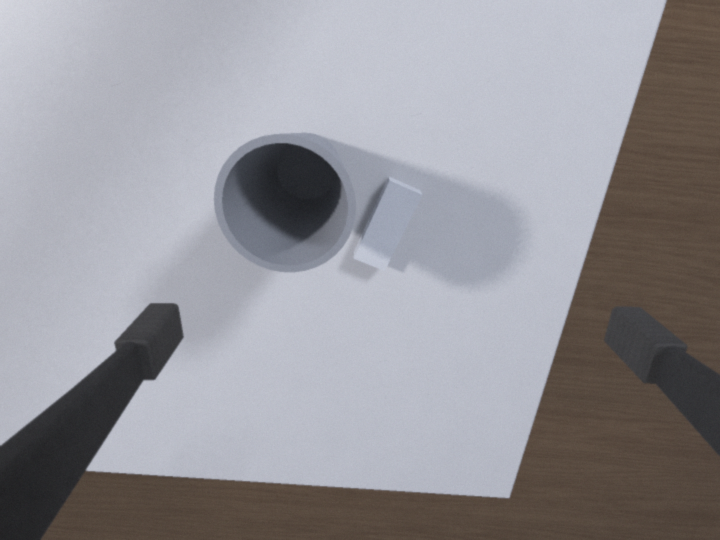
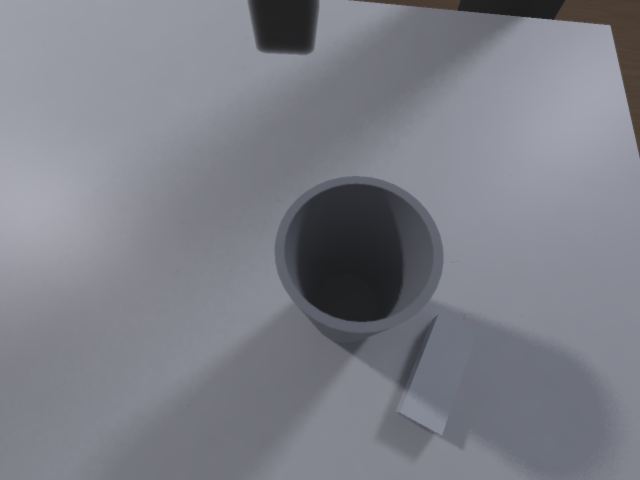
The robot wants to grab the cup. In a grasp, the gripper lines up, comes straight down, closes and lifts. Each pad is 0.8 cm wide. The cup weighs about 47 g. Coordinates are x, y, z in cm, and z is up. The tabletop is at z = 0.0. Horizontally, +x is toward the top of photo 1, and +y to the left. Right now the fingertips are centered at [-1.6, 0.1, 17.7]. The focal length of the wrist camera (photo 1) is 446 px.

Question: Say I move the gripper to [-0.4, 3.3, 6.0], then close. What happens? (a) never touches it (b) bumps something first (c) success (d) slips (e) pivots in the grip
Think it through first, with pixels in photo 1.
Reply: Open fingertips: [198, 176] and [420, 179]
Their height above the table: 6.0 cm
Way in: clear.
The fingers overlap it by 2.9 cm from their tips.
Width at the pads: 5.7 cm
Once gripped, the pads press on it head-on.
Weight: about 47 g
Center of mass: [298, 184], 0.7 cm horizontally from the middle of where it's gripped
The pads can hold that.
Answer: c
